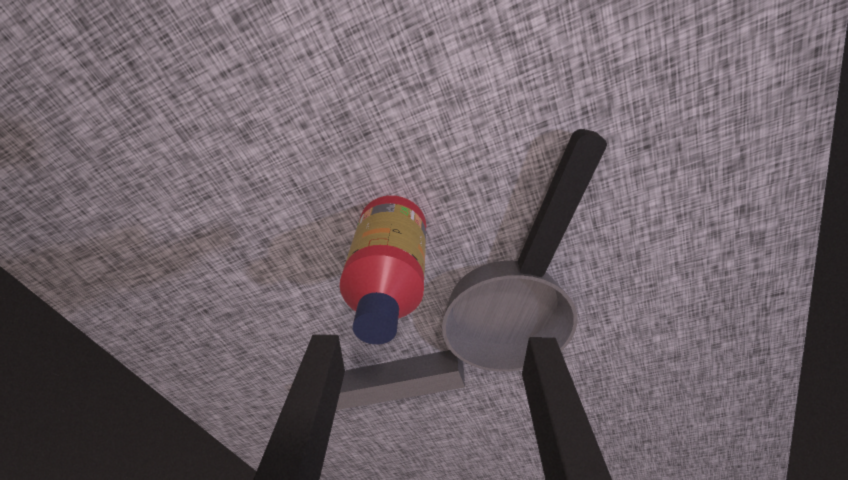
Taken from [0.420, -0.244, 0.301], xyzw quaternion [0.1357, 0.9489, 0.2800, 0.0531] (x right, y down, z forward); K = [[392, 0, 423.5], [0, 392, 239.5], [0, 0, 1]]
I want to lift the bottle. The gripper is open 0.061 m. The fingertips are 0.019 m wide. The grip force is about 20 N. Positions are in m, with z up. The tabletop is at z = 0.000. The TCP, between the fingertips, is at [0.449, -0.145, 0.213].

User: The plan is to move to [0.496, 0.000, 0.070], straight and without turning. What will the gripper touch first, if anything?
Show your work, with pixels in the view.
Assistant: Path of the gripper's tip: [433, 355] to [427, 343]
Height above the table: 0.213 m to 0.070 m
After 0.126 m, a finger hits the bottle at [366, 335].
Answer: The bottle
